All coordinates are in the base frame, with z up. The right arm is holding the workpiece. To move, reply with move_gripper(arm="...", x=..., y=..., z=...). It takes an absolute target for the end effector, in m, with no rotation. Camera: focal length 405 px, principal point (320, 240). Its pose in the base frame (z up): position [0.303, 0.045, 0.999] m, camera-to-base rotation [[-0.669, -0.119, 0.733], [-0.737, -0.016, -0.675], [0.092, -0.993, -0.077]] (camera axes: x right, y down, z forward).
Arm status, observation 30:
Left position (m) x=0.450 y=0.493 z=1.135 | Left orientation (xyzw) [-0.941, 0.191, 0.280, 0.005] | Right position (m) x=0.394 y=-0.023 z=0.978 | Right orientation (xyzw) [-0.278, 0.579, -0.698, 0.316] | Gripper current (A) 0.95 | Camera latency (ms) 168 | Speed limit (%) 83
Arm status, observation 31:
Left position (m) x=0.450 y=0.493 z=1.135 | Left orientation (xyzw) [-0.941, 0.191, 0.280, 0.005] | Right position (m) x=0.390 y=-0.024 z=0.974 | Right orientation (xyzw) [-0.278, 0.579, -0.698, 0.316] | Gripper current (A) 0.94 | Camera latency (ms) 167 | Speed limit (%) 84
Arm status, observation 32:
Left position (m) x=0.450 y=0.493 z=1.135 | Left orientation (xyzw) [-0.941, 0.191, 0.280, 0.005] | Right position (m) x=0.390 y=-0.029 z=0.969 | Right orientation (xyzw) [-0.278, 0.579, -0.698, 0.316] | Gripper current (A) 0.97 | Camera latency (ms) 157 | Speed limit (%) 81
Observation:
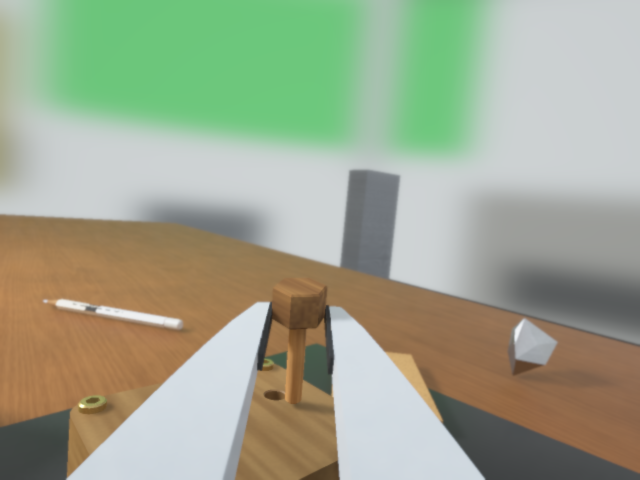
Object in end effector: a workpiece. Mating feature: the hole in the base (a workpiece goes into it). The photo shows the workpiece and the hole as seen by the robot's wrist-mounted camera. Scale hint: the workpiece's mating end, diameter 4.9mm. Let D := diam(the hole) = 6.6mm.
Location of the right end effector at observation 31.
x=0.390 y=-0.024 z=0.974
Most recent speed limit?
81%
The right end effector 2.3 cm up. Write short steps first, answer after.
Now at x=0.390 y=-0.029 z=0.969
Move by x=0.000 y=0.000 z=0.023
x: 0.390 + 0.000 = 0.390
y: -0.029 + 0.000 = -0.029
z: 0.969 + 0.023 = 0.992
=> move_gripper(arm="right", x=0.390, y=-0.029, z=0.992)
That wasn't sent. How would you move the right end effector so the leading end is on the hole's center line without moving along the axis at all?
move_gripper(arm="right", x=0.398, y=-0.028, z=0.969)
